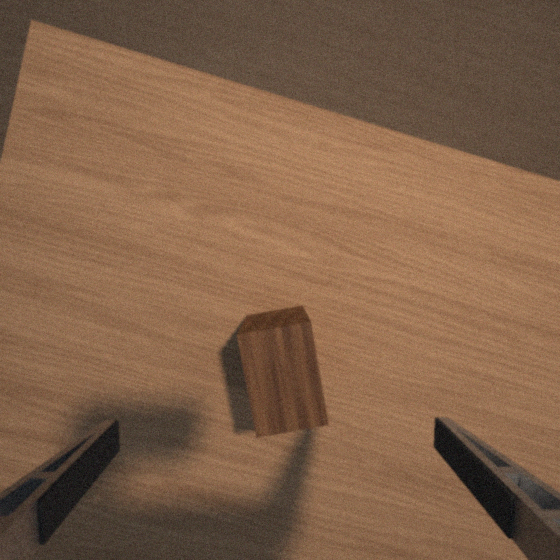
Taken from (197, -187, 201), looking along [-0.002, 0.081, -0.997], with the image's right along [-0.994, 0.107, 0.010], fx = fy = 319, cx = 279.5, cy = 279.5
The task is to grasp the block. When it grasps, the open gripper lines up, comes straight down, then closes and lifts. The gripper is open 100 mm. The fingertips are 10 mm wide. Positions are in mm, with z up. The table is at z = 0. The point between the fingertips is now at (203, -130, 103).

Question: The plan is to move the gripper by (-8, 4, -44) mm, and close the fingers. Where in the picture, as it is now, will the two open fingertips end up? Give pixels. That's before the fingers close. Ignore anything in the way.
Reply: (185, 387) and (405, 385)

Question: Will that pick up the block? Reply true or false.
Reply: false
